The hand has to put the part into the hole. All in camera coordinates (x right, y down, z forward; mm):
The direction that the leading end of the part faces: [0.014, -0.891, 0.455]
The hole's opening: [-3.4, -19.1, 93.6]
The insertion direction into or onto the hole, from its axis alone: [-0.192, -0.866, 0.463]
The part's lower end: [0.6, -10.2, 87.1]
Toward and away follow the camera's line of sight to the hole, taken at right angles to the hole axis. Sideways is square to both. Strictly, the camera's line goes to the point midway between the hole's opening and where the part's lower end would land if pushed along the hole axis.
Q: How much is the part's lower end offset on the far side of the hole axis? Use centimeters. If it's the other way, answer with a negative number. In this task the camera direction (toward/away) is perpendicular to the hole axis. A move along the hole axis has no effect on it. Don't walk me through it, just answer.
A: -0.13
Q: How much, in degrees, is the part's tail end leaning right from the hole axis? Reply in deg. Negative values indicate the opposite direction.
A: -12
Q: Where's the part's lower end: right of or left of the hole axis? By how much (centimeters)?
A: right, 0.20 cm
